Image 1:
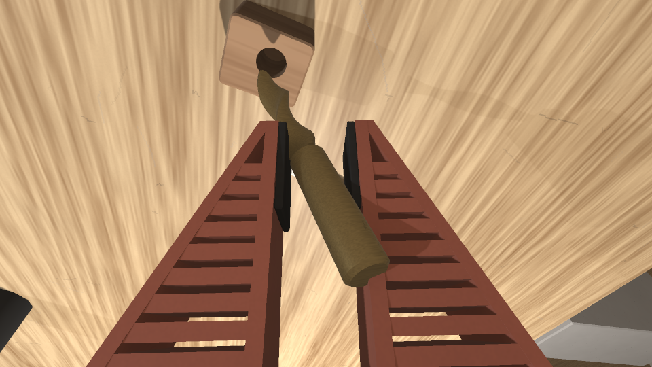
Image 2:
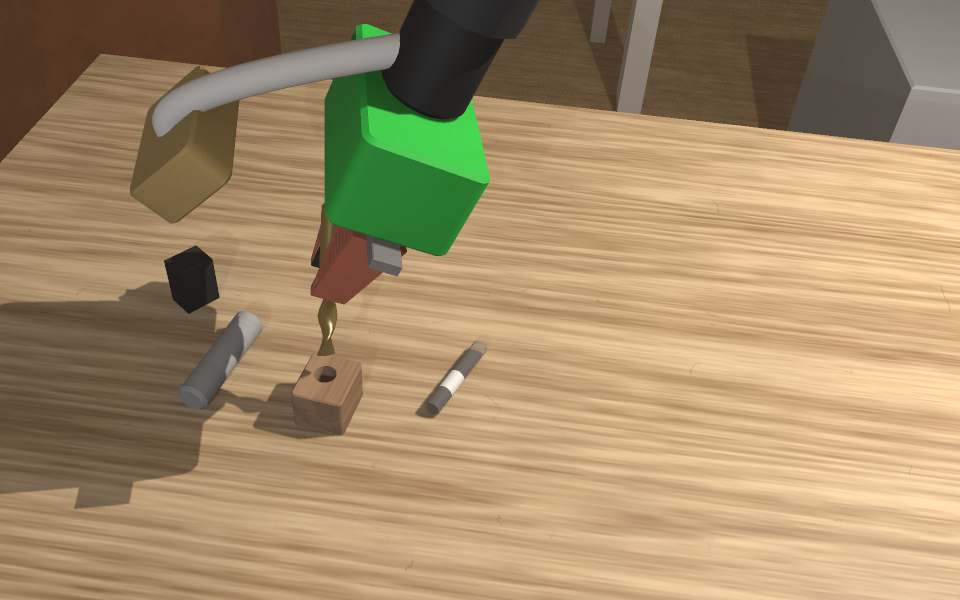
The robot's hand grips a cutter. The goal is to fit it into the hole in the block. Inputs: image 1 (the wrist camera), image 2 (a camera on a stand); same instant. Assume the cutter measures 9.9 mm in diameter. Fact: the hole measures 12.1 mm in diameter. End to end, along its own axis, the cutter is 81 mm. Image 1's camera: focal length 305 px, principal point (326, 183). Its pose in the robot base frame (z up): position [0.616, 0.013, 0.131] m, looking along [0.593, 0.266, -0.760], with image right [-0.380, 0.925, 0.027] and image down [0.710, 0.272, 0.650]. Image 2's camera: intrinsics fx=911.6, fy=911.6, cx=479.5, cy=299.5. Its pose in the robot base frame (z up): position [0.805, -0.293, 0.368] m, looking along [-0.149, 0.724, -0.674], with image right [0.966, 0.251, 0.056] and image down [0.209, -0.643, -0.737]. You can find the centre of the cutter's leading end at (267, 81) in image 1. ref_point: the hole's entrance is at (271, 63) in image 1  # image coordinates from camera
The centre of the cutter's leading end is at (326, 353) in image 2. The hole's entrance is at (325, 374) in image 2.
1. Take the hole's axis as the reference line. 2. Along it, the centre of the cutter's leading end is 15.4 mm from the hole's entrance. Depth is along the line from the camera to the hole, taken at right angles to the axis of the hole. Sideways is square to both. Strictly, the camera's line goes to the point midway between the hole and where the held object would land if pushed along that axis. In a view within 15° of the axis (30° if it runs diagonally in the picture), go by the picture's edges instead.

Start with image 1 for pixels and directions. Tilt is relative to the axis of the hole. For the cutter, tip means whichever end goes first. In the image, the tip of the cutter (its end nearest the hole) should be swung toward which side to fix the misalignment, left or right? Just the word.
right
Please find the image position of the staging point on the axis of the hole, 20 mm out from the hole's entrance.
(265, 83)
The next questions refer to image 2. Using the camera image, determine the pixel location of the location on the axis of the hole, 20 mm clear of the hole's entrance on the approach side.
(323, 347)
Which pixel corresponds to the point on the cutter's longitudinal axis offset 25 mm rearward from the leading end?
(327, 309)
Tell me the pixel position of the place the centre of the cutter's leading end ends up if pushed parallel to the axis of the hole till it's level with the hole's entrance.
(327, 374)
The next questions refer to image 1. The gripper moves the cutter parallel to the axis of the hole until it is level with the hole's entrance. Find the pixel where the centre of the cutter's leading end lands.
(271, 66)
